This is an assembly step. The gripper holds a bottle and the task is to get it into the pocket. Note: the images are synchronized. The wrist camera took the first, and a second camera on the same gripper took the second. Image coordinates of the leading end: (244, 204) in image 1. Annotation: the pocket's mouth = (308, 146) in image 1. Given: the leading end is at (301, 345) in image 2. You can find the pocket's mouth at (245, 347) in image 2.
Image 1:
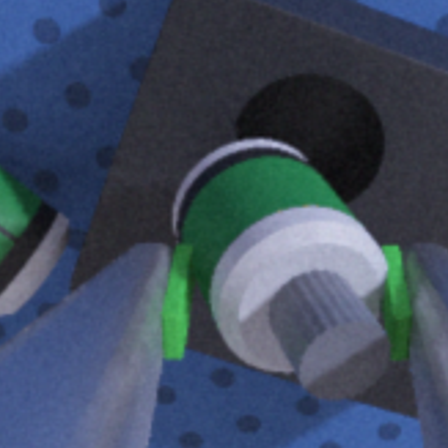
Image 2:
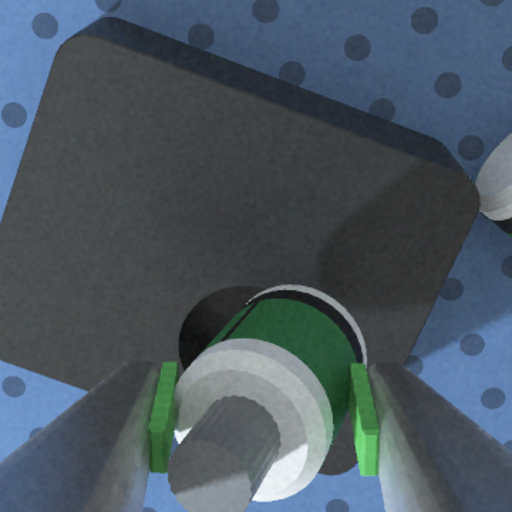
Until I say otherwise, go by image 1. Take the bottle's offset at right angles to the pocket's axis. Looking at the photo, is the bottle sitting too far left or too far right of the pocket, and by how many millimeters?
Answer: Too far left, 9.5 mm
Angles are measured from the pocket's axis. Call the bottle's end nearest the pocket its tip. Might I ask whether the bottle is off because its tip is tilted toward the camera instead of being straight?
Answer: Yes
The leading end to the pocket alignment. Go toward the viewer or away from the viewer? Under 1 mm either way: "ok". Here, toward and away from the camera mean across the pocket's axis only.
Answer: toward
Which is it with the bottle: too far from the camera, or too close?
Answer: Too far from the camera, 5.7 mm.
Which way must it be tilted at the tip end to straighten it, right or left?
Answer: right
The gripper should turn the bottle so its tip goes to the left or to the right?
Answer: So the tip goes to the right.
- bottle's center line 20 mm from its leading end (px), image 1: (286, 270)
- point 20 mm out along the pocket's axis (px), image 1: (310, 201)
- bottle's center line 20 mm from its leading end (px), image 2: (263, 401)
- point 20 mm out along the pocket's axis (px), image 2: (242, 407)
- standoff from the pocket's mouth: 9.6 mm
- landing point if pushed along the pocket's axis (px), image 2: (299, 320)
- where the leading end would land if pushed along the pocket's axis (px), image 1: (246, 177)
